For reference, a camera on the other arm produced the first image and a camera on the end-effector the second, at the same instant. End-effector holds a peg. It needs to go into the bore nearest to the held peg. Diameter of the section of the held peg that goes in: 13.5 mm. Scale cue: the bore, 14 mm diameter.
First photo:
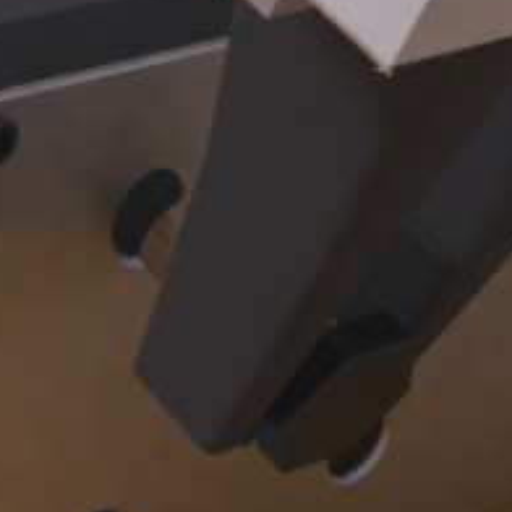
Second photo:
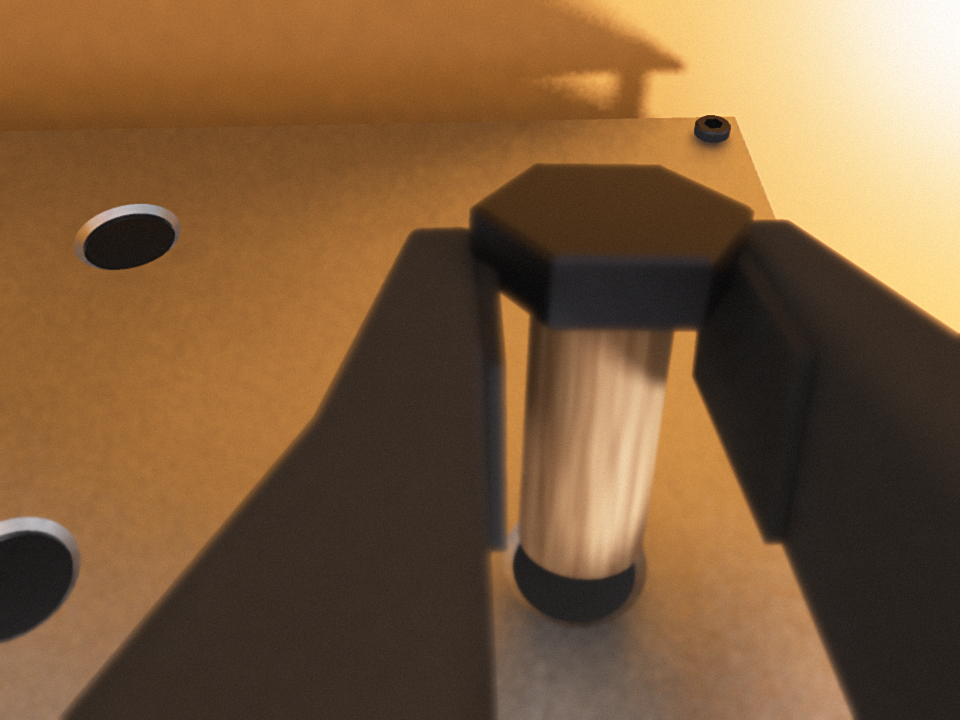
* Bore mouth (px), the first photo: (153, 216)
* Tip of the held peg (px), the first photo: (178, 232)
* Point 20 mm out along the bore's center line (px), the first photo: (251, 273)
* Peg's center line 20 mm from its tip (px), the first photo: (265, 322)
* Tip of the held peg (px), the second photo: (580, 534)
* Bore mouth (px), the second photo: (574, 561)
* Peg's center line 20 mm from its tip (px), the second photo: (595, 379)
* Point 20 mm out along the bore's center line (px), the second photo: (588, 452)
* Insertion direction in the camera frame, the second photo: [0.00, 0.69, 0.73]
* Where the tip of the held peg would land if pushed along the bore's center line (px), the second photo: (576, 561)
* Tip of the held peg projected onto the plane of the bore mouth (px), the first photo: (152, 217)
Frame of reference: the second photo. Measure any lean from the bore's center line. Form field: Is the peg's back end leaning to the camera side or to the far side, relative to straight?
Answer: The back end leans 15° to the far side.
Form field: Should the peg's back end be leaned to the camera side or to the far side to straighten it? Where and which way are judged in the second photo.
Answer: The back end should be leaned 15° to the camera side.
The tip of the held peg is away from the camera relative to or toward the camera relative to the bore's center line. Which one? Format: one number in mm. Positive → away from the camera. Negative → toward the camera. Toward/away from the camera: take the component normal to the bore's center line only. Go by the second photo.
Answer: 0.1
